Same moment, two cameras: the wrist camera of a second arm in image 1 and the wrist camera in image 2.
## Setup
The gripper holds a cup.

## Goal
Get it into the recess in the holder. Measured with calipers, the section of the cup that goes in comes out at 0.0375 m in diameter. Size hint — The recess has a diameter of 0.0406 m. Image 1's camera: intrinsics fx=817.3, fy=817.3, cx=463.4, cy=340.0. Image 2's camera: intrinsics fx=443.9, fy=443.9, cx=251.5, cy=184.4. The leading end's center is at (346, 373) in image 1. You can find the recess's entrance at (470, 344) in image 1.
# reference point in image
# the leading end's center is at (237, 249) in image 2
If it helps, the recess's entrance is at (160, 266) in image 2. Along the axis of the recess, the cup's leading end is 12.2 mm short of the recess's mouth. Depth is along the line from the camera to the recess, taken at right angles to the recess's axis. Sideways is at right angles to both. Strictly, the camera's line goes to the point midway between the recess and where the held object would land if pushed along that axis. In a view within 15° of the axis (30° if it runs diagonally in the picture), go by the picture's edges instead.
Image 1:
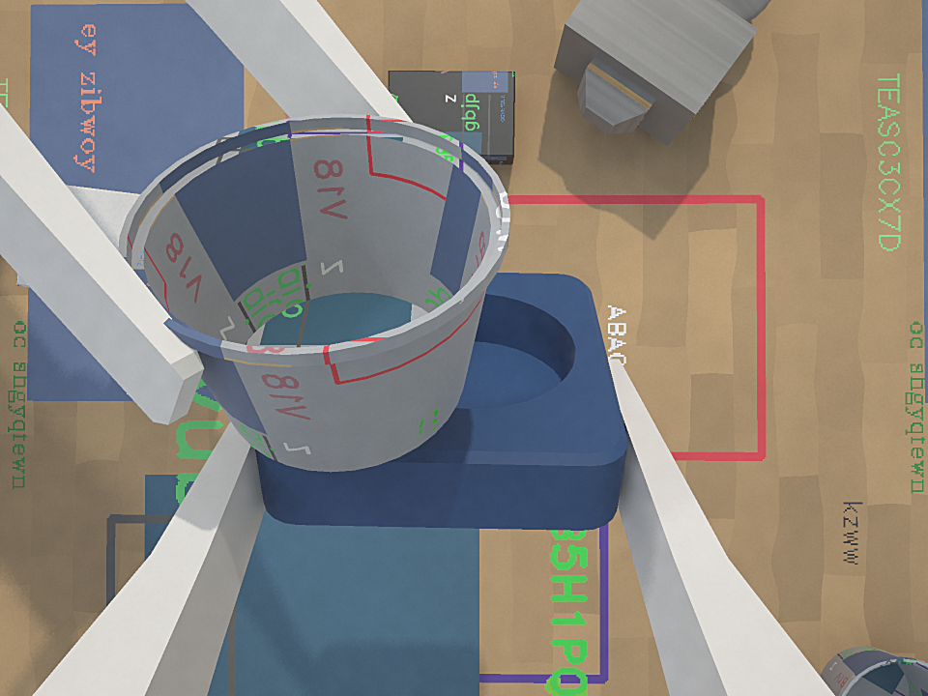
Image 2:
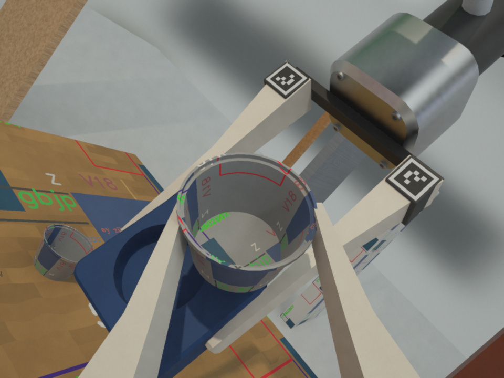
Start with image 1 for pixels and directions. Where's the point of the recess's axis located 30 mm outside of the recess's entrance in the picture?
(474, 200)
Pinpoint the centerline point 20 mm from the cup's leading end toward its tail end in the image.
(328, 277)
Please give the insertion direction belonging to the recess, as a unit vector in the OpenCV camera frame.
[-0.02, 0.84, 0.54]
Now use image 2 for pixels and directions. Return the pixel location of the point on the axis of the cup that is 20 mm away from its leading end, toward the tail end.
(244, 222)
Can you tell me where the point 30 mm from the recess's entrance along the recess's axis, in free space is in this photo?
(143, 237)
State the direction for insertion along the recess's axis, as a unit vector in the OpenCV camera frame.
[0.04, 0.52, 0.85]
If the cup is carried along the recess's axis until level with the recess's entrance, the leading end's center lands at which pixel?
(239, 260)
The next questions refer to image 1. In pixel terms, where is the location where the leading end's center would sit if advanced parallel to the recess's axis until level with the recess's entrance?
(350, 433)
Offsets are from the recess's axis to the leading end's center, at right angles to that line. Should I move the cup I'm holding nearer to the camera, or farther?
I should move it farther.
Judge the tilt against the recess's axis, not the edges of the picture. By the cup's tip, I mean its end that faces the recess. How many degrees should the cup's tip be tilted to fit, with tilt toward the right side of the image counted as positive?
-3°
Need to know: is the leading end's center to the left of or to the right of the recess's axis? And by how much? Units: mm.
21.7 mm left
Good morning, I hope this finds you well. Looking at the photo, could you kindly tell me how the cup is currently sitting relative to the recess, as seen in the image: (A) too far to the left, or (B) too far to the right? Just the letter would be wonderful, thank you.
A
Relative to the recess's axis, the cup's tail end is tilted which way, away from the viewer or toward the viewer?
toward
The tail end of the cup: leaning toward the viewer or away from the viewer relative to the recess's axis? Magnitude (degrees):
13 degrees toward
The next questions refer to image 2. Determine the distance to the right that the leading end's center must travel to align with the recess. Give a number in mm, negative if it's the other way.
-32.0
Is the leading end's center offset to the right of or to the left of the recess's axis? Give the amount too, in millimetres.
32.0 mm right
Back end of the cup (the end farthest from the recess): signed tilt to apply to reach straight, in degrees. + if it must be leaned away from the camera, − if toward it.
-2°
